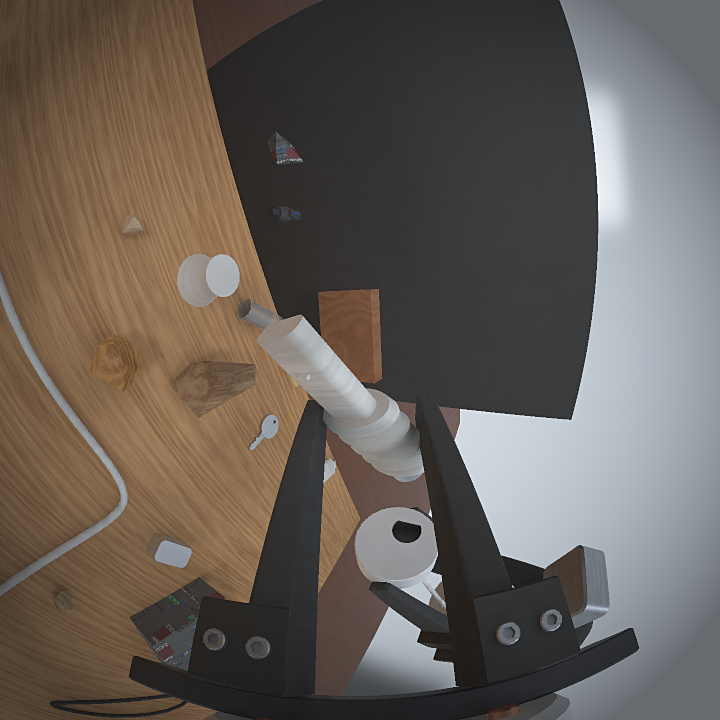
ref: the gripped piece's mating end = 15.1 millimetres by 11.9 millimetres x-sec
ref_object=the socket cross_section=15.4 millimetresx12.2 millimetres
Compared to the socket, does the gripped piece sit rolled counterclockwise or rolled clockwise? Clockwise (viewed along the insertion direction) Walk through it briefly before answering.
Across its tip, its midline runs from (406,478) to (414,454)
Matched to the socket, that would run from (408,478) to (413,454)
So it's rolled about 8° clockwise
Answer: clockwise
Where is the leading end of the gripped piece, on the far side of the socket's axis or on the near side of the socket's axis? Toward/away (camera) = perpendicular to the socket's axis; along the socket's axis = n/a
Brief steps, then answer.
Tip at (410,466), socket at (406,530)
Gap along the axis ≈ 63.6 mm
Pushed straight in, it lands at (404,536)
Its miss has a component of 6.3 px to the near side
Scale that way ≈ 1.59 px/mm
Offset = 6.3 / 1.59 = 4.0 mm
Answer: near side
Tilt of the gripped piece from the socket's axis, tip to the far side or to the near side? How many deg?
12° to the far side
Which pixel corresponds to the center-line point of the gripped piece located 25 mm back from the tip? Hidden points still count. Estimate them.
(378,434)
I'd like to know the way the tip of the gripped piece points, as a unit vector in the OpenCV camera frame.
[0.53, 0.65, 0.54]
